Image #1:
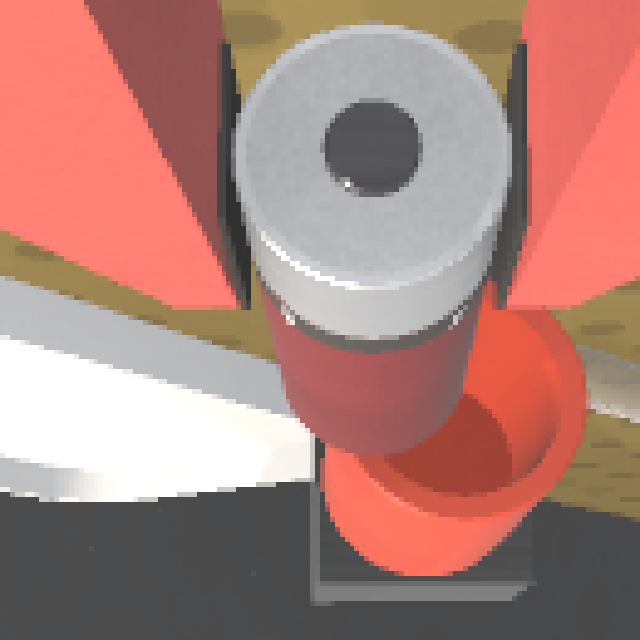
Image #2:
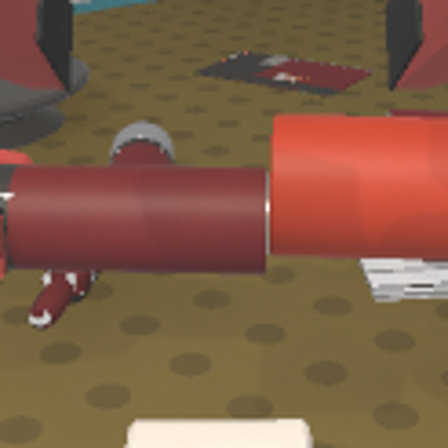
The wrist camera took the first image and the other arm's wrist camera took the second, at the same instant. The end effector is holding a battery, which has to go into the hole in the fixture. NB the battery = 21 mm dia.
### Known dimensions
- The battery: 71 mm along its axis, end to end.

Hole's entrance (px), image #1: [462, 396]
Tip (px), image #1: [372, 365]
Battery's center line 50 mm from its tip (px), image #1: [372, 232]
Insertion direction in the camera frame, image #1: [-0.06, 0.21, 0.98]
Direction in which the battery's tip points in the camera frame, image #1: [0.00, 0.21, 0.98]
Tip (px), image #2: [266, 220]
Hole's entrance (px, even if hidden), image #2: [273, 185]
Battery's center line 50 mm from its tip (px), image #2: [16, 216]
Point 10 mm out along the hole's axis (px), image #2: [224, 183]
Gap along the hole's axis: 0.7 mm
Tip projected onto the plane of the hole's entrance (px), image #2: [270, 221]
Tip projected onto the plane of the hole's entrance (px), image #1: [372, 367]

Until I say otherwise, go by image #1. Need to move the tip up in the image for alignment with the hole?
No

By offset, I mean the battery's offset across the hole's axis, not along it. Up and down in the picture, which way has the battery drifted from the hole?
Up

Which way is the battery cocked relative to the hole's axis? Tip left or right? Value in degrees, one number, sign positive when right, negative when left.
3

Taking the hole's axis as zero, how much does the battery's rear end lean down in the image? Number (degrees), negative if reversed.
0

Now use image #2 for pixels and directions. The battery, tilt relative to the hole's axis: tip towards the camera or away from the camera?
Away

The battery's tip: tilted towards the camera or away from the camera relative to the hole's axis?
Away

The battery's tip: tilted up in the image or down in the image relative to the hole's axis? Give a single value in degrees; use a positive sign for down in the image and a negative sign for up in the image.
-1

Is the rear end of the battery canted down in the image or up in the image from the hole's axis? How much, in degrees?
Down, 1 degree
